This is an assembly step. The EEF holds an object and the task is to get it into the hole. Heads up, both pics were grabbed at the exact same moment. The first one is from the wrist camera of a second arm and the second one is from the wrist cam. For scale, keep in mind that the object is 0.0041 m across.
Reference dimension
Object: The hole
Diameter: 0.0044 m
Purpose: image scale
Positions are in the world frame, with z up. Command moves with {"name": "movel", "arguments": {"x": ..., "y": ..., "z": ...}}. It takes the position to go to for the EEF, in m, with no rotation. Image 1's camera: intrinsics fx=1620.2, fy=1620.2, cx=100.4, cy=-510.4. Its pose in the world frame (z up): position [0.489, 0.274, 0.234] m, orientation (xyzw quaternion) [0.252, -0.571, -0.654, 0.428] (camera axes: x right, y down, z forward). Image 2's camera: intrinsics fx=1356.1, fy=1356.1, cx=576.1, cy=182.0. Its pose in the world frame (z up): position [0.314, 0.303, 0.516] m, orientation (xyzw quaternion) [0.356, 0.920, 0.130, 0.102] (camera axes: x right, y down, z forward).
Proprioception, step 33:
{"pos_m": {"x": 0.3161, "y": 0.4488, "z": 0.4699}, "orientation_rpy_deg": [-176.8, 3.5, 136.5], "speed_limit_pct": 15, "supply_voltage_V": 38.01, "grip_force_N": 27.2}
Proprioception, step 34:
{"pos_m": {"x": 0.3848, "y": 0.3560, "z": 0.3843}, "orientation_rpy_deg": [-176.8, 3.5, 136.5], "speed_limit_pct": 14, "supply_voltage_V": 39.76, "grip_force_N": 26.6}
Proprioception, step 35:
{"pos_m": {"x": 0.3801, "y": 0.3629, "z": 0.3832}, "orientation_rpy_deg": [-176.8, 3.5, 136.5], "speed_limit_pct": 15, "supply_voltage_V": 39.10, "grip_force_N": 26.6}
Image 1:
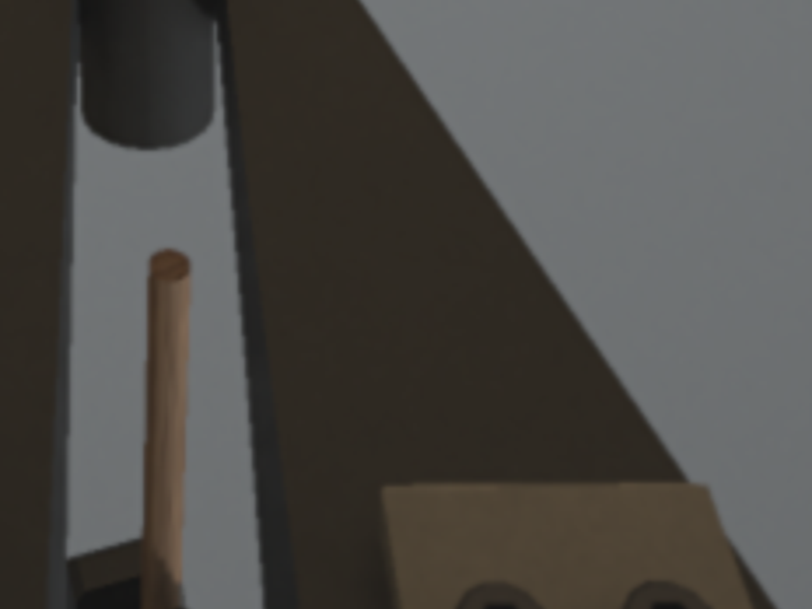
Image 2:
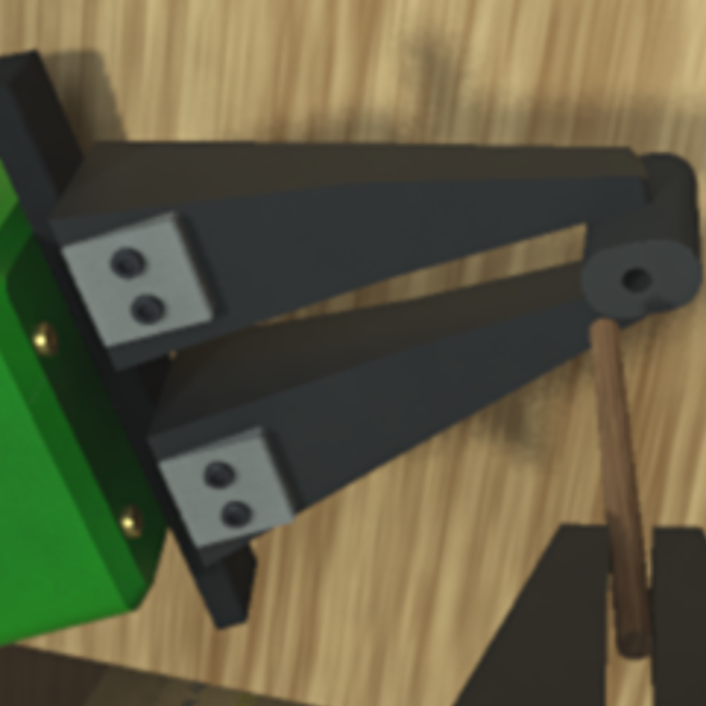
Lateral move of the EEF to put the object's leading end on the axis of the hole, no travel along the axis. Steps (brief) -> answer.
Now at {"x": 0.3801, "y": 0.3629, "z": 0.3832}
Move by {"x": -0.0024, "y": 0.0037, "z": -0.0003}
x: 0.3801 - 0.0024 = 0.3777
y: 0.3629 + 0.0037 = 0.3666
z: 0.3832 - 0.0003 = 0.3829
Answer: {"name": "movel", "arguments": {"x": 0.3777, "y": 0.3666, "z": 0.3829}}

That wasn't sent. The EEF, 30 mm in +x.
{"name": "movel", "arguments": {"x": 0.4101, "y": 0.3629, "z": 0.3832}}

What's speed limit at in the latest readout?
15%
